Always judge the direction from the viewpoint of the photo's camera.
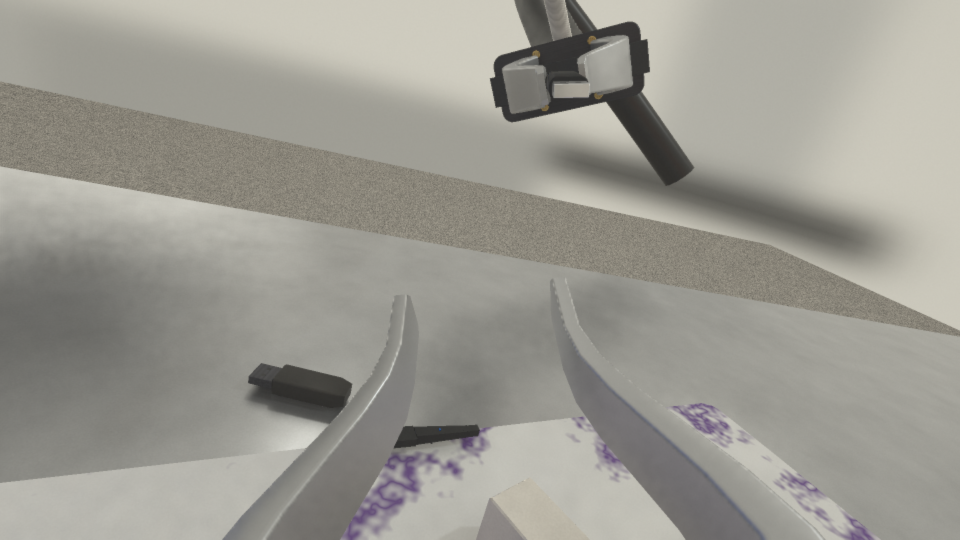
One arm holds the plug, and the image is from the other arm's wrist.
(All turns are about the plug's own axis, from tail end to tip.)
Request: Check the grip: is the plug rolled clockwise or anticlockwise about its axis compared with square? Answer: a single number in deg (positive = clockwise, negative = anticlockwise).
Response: +11.9
